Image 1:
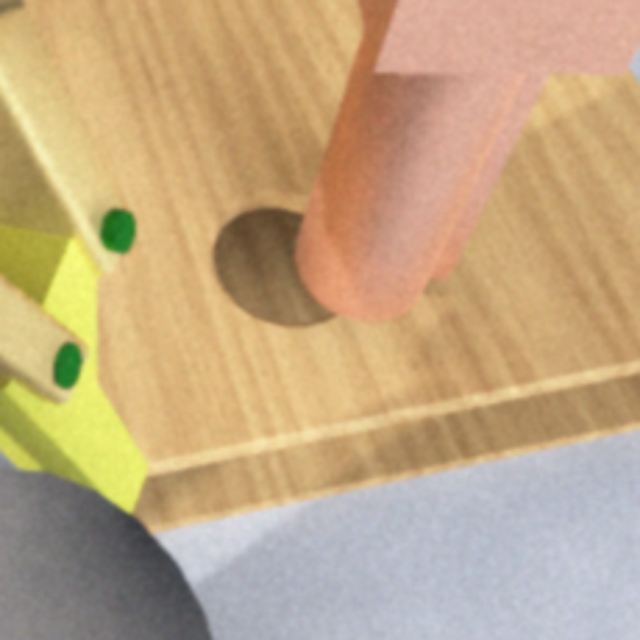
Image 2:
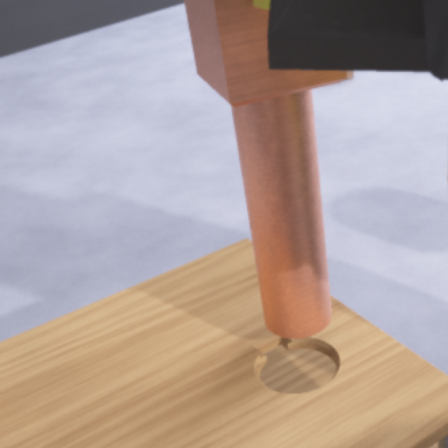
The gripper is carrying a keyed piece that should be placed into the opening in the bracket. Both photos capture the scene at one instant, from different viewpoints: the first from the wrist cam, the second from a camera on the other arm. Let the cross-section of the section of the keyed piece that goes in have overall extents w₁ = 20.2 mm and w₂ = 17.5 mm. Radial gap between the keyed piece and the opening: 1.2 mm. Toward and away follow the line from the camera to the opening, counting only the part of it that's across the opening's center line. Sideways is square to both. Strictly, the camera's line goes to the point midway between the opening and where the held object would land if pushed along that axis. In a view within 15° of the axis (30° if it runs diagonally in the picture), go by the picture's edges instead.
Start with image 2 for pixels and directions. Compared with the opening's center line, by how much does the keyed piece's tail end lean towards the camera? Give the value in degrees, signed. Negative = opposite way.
0.0
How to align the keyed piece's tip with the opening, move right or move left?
Left
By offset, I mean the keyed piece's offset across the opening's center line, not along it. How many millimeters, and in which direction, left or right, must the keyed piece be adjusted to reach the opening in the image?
1.8 mm, left
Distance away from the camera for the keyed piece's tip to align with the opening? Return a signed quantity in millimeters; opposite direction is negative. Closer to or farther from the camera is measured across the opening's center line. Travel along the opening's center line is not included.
-9.7
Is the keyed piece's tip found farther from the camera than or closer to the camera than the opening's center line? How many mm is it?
9.7 mm farther
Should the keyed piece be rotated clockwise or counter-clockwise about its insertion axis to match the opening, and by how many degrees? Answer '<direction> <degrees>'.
counter-clockwise 13.2
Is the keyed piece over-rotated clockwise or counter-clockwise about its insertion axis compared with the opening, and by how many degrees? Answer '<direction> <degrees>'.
clockwise 13.2
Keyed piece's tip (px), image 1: [358, 265]
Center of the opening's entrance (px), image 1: [283, 256]
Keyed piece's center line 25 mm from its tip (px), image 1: [395, 169]
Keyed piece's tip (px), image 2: [298, 319]
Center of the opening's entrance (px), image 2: [296, 363]
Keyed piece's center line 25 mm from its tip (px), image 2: [288, 235]
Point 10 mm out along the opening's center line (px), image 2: [292, 332]
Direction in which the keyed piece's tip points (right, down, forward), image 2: [0.11, 0.83, 0.54]
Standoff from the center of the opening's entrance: 6.5 mm
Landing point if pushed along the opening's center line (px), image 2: [300, 339]
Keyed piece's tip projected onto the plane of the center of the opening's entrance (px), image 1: [350, 287]
